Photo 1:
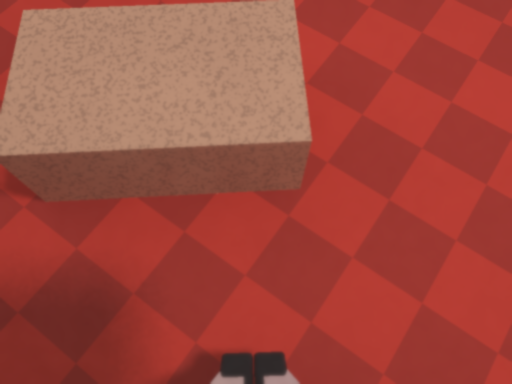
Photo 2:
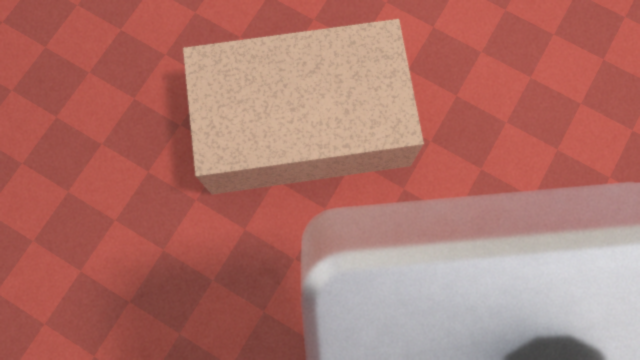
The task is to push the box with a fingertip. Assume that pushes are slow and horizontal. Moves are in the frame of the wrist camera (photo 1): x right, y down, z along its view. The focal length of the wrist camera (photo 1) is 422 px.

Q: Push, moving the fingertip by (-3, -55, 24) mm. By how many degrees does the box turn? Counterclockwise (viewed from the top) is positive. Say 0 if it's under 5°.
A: 17
